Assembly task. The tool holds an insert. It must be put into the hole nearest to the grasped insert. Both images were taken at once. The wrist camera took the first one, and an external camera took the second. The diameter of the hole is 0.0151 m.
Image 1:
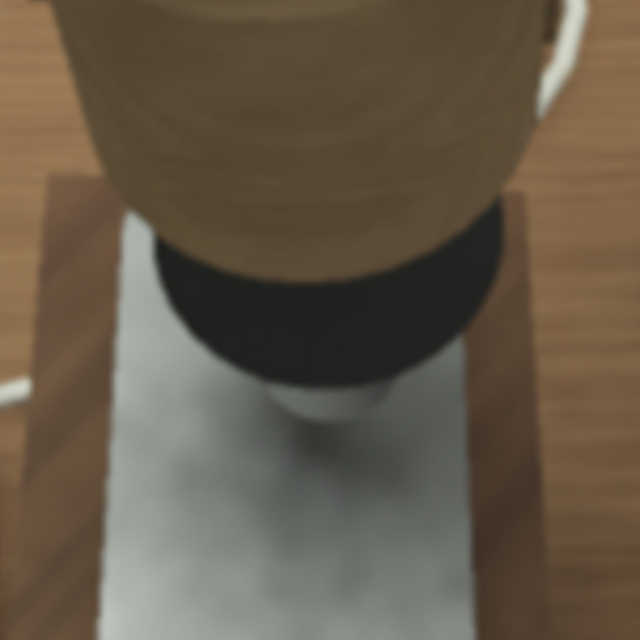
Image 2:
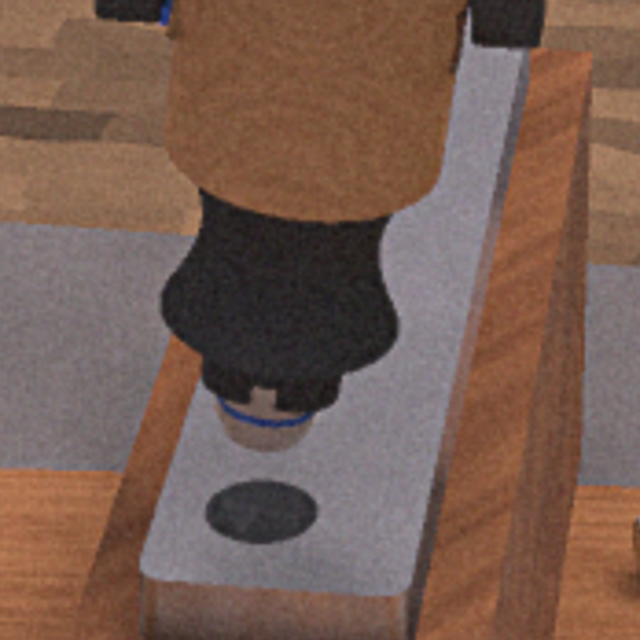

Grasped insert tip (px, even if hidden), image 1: (336,317)
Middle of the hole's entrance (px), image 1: (327,352)
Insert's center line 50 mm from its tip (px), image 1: (304,21)
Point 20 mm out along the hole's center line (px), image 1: (343,260)
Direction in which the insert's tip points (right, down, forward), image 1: [0.11, 0.51, 0.86]
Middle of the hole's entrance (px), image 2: (261,511)
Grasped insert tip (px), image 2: (263,429)
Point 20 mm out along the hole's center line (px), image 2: (260,381)
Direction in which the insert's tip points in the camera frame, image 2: [-0.13, 0.91, 0.40]
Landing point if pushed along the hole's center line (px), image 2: (263,504)
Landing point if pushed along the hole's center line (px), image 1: (327,367)
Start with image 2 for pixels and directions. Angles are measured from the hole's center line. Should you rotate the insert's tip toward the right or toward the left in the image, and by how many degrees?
Toward the right, 7°
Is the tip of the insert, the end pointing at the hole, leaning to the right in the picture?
No
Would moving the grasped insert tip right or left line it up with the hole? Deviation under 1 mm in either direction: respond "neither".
neither
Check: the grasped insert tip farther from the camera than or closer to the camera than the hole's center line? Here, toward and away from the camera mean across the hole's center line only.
Farther
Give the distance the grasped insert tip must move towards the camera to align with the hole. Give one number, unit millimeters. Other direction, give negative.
1.7
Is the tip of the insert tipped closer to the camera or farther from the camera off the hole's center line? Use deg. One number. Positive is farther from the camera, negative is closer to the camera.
1
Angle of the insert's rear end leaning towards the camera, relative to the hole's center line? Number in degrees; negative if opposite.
1
